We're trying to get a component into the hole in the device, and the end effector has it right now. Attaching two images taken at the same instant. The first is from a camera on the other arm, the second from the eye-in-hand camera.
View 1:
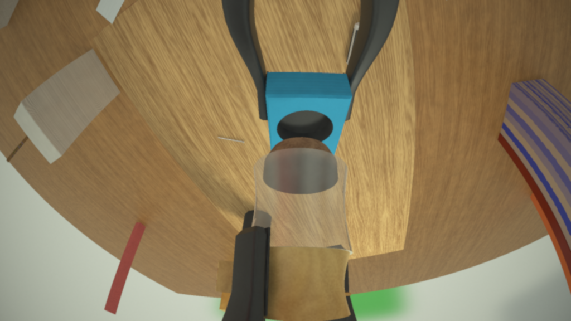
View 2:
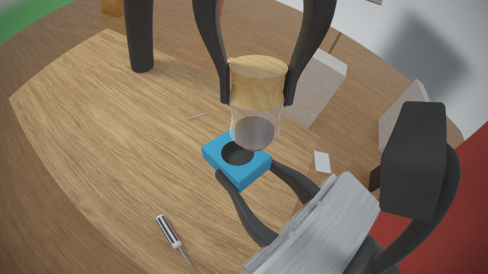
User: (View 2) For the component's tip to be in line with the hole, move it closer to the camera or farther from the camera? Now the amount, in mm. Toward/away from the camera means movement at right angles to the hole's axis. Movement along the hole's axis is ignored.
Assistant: 7 mm farther

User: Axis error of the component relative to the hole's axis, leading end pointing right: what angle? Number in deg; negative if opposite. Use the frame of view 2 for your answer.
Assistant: -1

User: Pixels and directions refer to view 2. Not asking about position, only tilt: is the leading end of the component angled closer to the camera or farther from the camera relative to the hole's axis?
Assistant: Closer

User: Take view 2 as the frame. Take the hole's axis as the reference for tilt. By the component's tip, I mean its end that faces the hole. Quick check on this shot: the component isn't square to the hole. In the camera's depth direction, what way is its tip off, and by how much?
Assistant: Toward the camera, 3°

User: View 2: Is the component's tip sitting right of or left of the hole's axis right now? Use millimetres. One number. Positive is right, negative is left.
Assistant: 12

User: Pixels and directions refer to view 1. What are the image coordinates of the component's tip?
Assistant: (300, 153)

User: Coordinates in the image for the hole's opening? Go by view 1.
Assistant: (305, 129)

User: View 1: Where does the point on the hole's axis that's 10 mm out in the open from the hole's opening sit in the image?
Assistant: (306, 146)

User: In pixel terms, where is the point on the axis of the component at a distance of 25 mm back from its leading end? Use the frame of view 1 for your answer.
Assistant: (299, 217)

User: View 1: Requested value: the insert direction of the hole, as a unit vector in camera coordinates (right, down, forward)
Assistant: [0.00, -0.86, 0.51]

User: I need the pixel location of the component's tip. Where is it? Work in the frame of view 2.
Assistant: (253, 140)

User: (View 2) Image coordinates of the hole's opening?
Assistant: (237, 152)

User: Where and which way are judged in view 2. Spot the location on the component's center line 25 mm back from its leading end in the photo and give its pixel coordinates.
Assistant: (255, 111)

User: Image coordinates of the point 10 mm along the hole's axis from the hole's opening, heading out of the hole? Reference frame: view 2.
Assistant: (237, 144)

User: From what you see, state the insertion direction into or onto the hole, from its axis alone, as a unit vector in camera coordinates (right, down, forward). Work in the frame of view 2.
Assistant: [-0.01, 0.70, 0.72]

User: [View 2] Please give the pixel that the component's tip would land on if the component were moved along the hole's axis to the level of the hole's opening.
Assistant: (252, 159)

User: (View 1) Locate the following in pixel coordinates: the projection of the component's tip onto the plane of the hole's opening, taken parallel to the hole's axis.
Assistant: (298, 110)

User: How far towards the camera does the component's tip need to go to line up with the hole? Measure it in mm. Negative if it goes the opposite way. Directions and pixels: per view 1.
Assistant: -14

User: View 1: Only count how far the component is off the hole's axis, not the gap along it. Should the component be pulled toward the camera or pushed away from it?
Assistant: pushed
